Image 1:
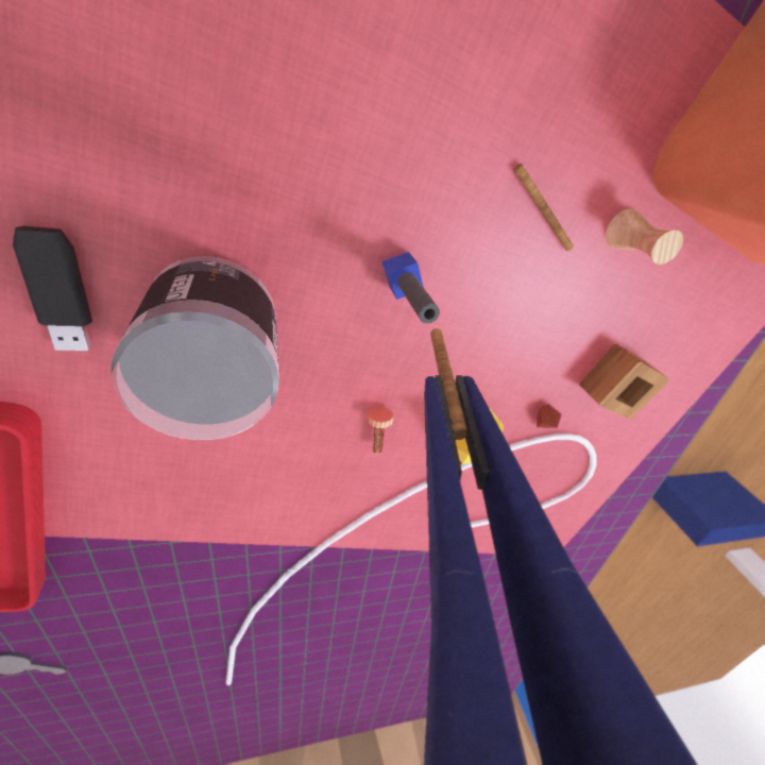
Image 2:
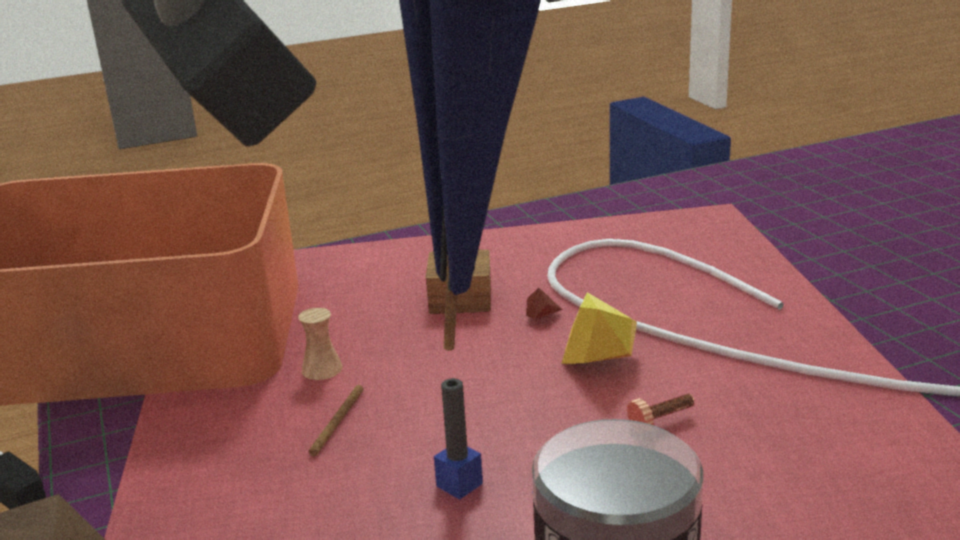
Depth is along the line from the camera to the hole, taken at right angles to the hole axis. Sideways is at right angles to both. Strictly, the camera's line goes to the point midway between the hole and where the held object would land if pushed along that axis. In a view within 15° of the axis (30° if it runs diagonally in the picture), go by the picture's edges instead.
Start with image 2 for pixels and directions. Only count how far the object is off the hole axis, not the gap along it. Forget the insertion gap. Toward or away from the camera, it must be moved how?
Away from the camera
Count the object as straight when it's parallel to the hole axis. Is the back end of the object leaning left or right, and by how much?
Right, 5.6°
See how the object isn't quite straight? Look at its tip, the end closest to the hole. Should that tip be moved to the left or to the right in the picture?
Right
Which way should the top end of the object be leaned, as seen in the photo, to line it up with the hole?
Left
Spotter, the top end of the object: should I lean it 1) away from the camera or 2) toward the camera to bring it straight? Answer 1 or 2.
1
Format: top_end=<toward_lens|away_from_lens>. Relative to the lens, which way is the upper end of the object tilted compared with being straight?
top_end=toward_lens
